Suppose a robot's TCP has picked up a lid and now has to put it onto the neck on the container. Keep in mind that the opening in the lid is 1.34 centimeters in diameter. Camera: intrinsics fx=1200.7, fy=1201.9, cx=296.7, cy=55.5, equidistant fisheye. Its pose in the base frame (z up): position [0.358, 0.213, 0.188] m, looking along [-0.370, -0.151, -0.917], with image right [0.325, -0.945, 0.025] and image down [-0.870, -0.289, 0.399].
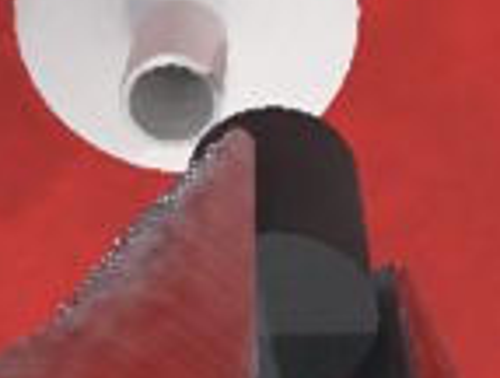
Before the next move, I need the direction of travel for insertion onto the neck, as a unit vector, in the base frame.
[0.00, 0.00, -1.00]
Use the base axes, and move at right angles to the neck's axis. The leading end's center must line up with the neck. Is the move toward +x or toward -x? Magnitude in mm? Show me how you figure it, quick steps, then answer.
Move to the right ≈ -11.3 mm, along [0.24, -0.97, 0.00]
Move further from the camera ≈ -4.3 mm, along [-0.97, -0.24, 0.00]
x: -11.3 × 0.24 + -4.3 × -0.97 = 1.5 mm
=> 1.5 mm +x
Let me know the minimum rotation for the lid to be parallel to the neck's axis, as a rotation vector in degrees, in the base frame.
[0, 0, 0]
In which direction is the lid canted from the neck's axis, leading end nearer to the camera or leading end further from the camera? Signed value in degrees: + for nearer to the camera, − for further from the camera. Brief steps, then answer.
If it were straight, the lid would be seen about 30° from end-on
It's seen about 29° from end-on
Its tail end leans 30 - 29 = 1° nearer to the camera, so its leading end points further from the camera
=> -1
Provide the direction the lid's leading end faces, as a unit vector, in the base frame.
[0.00, 0.00, -1.00]
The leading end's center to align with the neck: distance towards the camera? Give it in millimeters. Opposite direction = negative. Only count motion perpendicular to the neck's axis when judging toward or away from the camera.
4.3
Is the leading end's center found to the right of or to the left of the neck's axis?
right
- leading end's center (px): [272, 182]
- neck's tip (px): [171, 103]
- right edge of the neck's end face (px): [223, 107]
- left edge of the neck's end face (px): [118, 99]
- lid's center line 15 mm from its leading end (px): [273, 261]
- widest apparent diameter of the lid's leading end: 173 px
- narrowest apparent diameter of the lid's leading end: 150 px
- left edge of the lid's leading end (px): [185, 176]
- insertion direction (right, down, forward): [-0.02, -0.40, 0.92]
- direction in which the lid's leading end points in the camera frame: [-0.02, -0.40, 0.92]
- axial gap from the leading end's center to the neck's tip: 8.0 mm
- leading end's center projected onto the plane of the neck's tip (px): [271, 146]
